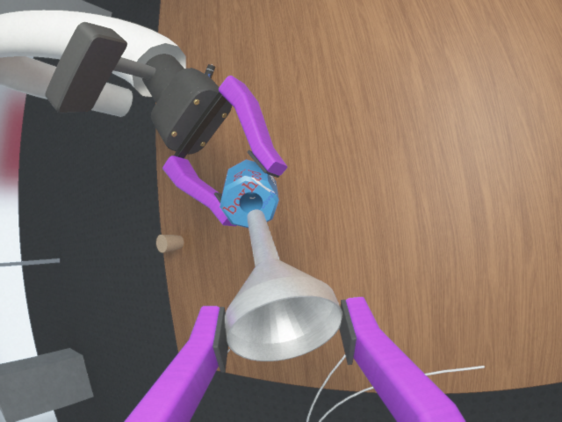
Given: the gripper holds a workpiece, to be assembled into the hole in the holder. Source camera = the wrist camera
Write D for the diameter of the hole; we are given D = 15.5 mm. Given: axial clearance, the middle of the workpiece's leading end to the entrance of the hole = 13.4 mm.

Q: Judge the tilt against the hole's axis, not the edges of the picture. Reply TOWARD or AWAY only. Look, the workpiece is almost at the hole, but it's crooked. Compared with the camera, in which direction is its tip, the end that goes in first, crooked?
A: TOWARD

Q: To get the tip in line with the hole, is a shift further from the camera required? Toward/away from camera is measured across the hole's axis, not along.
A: no

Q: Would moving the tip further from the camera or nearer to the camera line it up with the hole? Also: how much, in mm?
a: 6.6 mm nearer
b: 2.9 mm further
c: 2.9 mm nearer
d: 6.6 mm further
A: c

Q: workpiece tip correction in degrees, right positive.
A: 8

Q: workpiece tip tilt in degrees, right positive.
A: -8

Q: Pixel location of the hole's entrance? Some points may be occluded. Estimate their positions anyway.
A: [251, 202]

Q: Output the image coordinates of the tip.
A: [255, 216]

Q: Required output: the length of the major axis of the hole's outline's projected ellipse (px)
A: 24

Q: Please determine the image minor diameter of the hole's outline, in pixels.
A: 21

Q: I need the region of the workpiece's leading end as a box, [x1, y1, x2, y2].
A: [247, 209, 264, 223]

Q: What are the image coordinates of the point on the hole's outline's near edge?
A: [251, 192]

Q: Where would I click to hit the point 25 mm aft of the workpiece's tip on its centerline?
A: [262, 243]
